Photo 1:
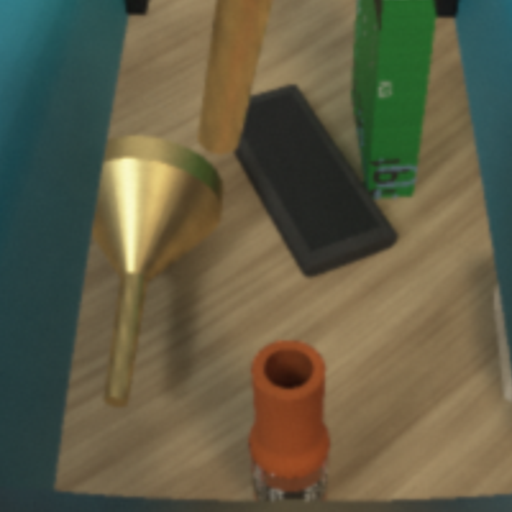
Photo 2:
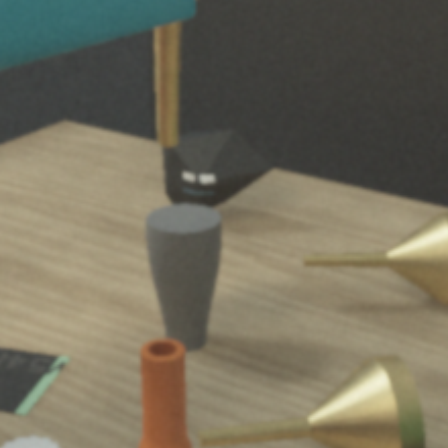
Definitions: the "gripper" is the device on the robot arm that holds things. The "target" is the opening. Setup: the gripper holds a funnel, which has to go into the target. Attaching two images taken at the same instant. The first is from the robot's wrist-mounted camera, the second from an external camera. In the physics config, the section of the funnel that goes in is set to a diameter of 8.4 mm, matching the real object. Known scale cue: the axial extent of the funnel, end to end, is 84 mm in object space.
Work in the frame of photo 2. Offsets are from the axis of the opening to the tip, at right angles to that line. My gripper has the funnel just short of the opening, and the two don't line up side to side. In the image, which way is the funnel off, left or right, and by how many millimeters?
Right, 3.7 mm
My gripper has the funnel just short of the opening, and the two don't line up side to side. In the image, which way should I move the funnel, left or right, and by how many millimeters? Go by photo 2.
Left, 3.7 mm
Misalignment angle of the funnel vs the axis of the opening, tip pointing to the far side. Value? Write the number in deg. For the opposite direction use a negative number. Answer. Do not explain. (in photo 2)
9
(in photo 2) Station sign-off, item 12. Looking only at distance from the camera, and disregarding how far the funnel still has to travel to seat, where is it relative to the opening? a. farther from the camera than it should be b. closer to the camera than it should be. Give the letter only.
a
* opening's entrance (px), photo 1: (288, 368)
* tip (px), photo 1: (218, 138)
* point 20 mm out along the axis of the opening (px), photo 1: (288, 323)
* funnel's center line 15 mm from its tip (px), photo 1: (230, 76)
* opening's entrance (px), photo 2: (162, 349)
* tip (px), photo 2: (167, 142)
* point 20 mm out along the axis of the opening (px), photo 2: (160, 295)
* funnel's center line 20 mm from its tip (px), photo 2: (167, 87)
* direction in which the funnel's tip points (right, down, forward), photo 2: [0.01, 0.90, 0.44]
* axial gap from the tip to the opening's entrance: 70.0 mm
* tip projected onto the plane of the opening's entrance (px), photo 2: (172, 331)
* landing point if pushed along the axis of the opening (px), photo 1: (235, 345)
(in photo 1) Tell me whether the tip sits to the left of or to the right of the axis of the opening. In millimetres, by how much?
10.7 mm left
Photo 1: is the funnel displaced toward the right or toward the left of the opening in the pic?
toward the left
